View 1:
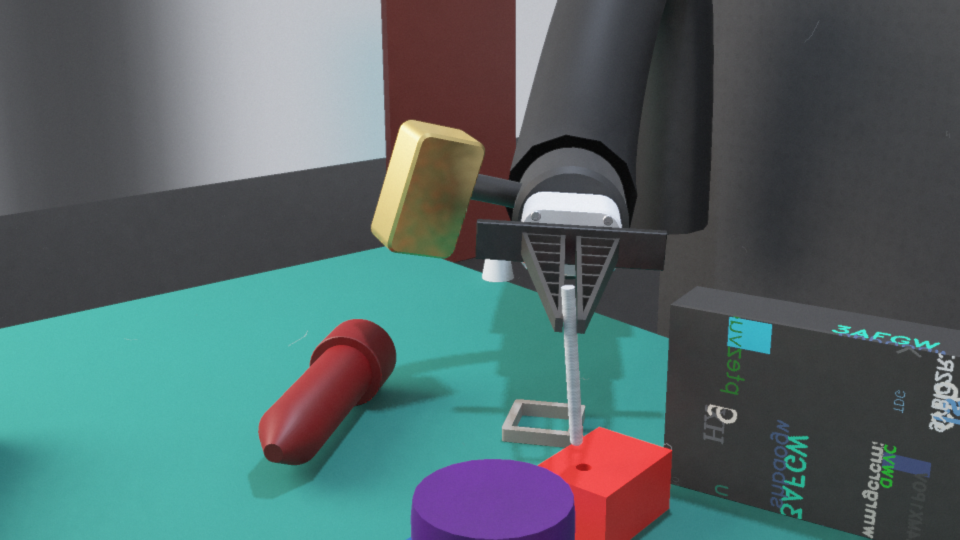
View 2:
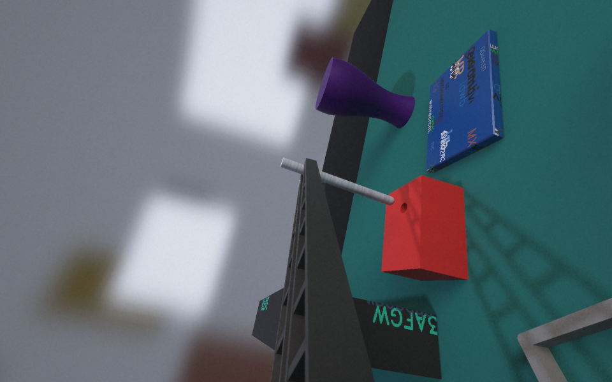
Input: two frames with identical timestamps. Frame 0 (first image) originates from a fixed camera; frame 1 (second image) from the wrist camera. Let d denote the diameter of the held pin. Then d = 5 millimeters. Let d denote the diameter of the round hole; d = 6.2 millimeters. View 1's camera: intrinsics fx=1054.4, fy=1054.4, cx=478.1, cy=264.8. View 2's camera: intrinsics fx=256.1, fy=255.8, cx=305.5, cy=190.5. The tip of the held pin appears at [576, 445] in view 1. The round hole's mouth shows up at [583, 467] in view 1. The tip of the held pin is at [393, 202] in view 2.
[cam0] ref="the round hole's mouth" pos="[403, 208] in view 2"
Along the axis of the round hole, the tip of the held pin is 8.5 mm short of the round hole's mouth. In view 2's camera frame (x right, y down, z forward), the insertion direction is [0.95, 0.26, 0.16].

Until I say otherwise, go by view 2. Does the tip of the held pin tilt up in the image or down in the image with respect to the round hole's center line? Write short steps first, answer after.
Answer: Tip at [393, 202]
50 mm back along its center line: [308, 171]
If it were straight, that would be at [306, 177]
The difference has a component of 6.0 px up in the image
At about 1.96 px/mm, that's 6.0 / 1.96 = 3.1 mm
Its back end leans asin(3.1 / 50) = 4° that way, so its tip points down in the image
Answer: down
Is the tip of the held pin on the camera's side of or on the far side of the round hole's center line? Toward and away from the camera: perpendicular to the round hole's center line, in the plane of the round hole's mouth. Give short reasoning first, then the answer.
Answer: View 2: tip at [393, 202], round hole at [403, 208]
View 1: tip at [576, 445], round hole at [583, 467]
Let g be the gap along the axis, d the offset away from view 2's camera, and s the offset downward in view 2
s ≈ -1.6 mm
In view 2 it looks 5.9 mm out along the axis: 0.86 g + 0.51 d = 5.9
In view 1 it looks 8.2 mm out along the axis: 0.89 g - 0.39 d + 0.24 s = 8.2
Solving: g = 8.5 mm, d = -2.7 mm
Answer: camera's side
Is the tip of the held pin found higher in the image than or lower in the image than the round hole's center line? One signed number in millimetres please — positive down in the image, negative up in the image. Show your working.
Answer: Tip at [393, 202], round hole at [403, 208]
Gap along the axis ≈ 8.5 mm
Pushed straight in, it lands at [407, 206]
Its miss has a component of 2.9 px up in the image
Scale that way ≈ 1.8 px/mm
Offset = 2.9 / 1.8 = 1.6 mm
Answer: -1.6
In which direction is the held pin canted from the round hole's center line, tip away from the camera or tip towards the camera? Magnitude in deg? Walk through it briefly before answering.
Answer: If it were straight, the held pin would be seen about 62° from end-on
It's seen about 60° from end-on
Its back end leans 62 - 60 = 2° towards the camera, so its tip points away from the camera
Answer: away, 2°
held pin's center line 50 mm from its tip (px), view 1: [570, 323]
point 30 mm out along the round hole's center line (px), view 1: [585, 395]
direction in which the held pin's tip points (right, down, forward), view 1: [0.08, 0.96, 0.28]
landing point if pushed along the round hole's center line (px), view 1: [576, 465]
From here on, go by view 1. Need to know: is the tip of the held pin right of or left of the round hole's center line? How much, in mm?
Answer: left, 2.8 mm
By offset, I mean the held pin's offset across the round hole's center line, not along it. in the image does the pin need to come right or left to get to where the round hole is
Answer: right
